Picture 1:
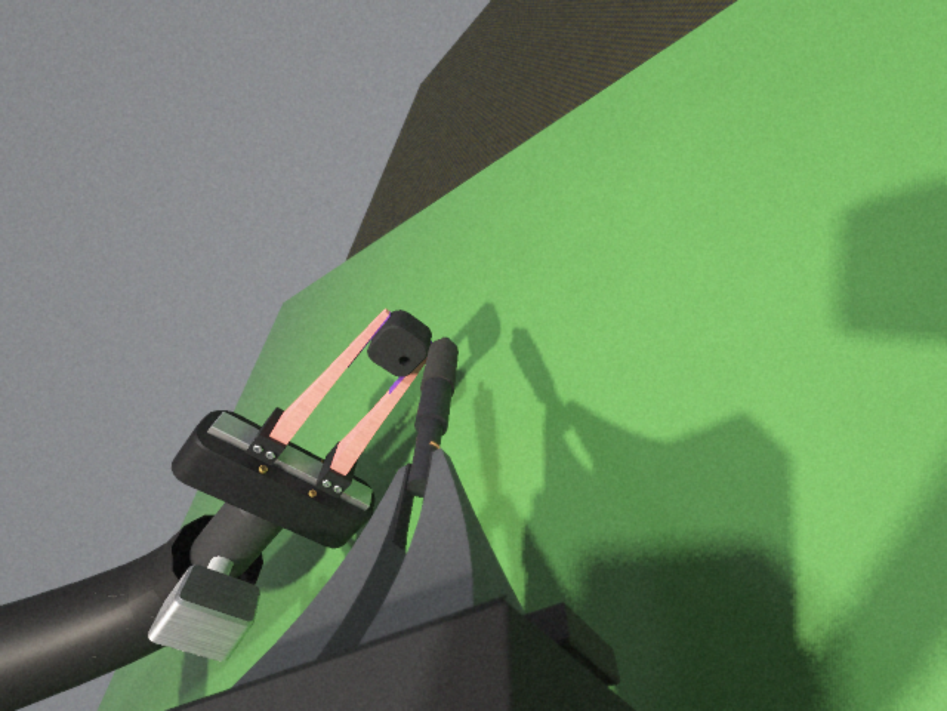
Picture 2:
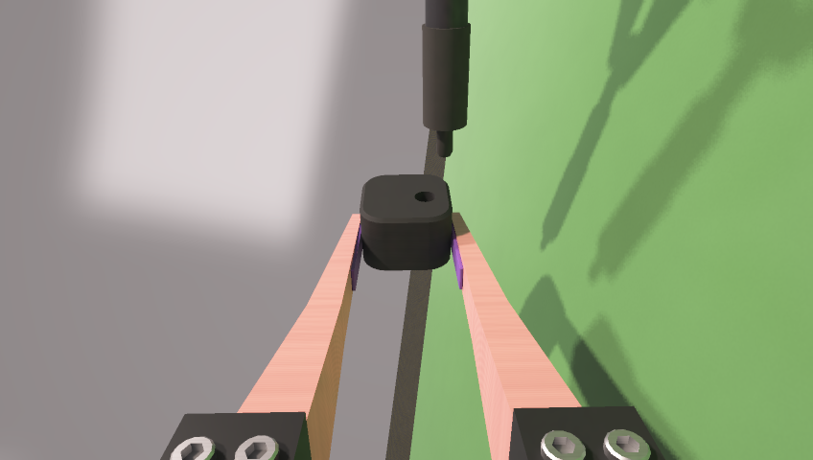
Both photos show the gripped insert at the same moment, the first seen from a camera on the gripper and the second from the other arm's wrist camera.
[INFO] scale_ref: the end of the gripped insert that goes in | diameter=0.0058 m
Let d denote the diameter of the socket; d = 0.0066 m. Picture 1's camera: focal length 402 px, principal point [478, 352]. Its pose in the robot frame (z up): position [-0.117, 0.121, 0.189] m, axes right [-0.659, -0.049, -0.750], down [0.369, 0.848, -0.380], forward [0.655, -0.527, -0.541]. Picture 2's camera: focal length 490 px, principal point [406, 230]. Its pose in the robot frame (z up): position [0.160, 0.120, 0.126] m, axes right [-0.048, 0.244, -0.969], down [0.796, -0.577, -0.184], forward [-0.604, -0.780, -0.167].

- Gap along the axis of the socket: 1.4 mm

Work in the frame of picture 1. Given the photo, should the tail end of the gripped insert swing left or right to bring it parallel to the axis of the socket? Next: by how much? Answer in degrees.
0°
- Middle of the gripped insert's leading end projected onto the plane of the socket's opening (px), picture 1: [445, 338]
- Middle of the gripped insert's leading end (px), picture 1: [445, 340]
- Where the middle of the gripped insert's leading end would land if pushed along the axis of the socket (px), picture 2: [444, 158]
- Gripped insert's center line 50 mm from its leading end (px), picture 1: [435, 398]
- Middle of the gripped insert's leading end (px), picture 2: [444, 155]
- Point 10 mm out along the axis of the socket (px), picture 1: [401, 371]

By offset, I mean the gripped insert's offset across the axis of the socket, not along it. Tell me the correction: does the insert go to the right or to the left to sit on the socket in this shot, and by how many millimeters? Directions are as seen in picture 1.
To the left, 18.8 millimeters

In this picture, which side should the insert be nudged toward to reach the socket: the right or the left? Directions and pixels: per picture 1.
It should be nudged toward the left.

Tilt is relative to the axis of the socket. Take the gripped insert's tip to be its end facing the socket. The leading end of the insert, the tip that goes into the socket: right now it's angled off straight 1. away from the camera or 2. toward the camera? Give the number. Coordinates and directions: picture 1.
1

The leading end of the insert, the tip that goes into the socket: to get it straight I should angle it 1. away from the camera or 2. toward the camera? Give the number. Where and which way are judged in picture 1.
2

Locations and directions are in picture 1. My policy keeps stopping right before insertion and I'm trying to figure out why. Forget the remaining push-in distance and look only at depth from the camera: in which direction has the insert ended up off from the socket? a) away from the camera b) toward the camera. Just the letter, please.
b

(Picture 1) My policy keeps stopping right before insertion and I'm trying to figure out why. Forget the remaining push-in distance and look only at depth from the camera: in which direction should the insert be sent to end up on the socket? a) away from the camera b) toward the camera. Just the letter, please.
a
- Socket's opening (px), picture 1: [404, 361]
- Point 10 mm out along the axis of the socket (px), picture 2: [425, 167]
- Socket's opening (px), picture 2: [425, 196]

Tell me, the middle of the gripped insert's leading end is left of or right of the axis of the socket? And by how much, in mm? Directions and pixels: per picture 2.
Right, 6.2 mm

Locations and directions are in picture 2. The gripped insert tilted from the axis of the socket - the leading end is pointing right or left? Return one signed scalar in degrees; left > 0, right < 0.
-1
